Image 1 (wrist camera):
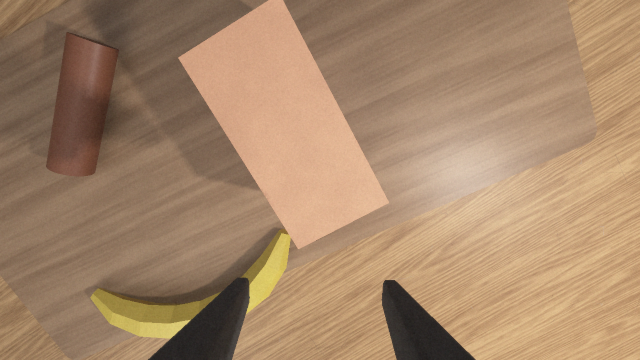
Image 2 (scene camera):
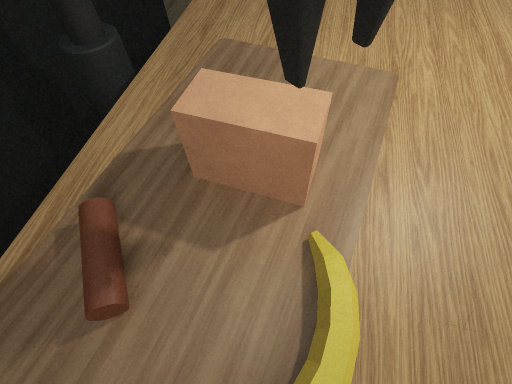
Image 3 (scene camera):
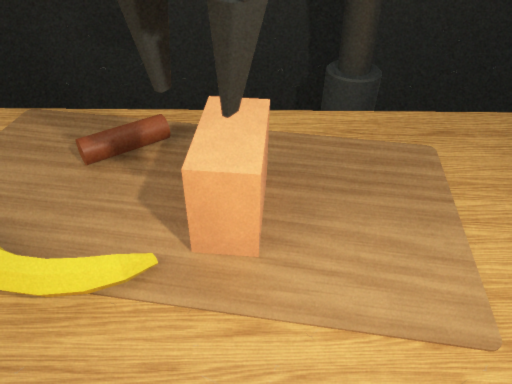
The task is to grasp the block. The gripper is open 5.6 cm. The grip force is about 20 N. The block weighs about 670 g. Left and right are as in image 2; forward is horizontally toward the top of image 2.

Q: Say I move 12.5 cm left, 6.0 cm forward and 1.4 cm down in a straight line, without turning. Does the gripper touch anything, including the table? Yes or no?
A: No
